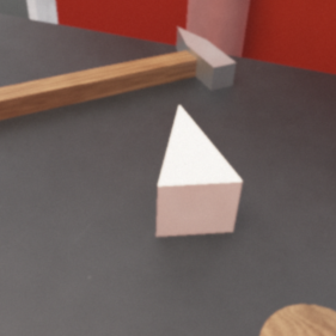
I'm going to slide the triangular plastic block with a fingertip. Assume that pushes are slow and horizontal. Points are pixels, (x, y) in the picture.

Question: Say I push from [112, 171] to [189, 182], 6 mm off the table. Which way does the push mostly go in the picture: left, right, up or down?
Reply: right

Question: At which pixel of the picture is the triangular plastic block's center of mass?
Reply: [190, 179]

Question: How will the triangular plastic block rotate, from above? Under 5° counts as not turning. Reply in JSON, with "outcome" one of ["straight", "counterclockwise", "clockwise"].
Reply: {"outcome": "clockwise"}
